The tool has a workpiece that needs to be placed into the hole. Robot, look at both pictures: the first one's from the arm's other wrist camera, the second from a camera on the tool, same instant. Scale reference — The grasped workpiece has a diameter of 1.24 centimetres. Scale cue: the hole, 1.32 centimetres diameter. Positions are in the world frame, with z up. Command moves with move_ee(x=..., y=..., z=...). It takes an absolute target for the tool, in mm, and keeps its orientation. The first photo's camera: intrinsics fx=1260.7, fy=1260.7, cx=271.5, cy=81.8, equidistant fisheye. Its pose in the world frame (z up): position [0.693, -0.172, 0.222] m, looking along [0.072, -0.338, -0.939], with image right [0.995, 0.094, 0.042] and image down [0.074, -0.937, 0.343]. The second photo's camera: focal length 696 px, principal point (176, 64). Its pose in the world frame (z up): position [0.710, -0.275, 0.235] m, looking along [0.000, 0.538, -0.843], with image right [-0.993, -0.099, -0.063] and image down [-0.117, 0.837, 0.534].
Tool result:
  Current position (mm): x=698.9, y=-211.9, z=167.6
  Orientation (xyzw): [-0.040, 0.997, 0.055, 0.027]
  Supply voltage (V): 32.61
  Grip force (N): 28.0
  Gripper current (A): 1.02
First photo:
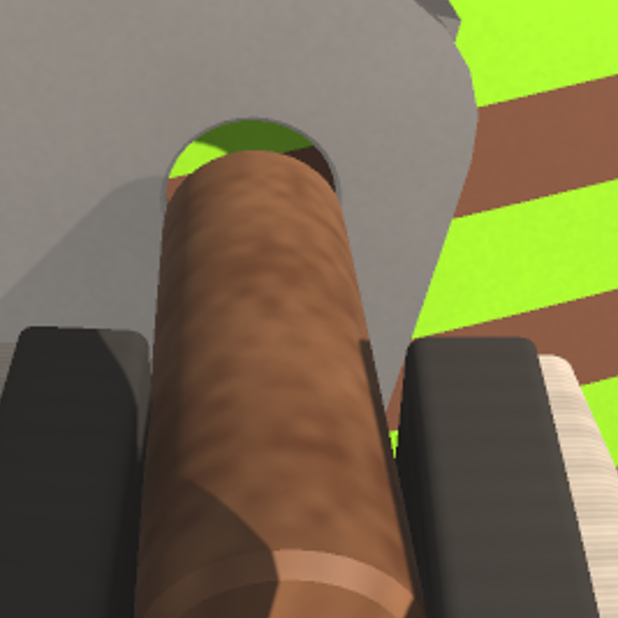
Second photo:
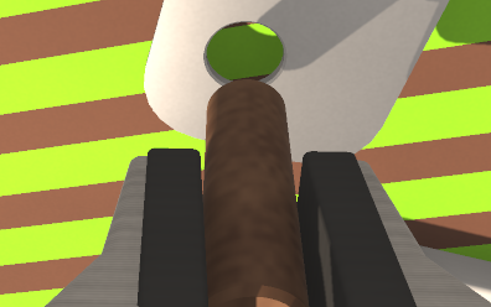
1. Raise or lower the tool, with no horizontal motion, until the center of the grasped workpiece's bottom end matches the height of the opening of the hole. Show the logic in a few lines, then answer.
Now at x=698.9, y=-211.9, z=167.6
Move by x=0.0, y=0.0, z=-10.7
x: 698.9 + 0.0 = 698.9
y: -211.9 + 0.0 = -211.9
z: 167.6 - 10.7 = 156.9
Answer: move_ee(x=698.9, y=-211.9, z=156.9)
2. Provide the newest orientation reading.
[-0.040, 0.997, 0.055, 0.027]
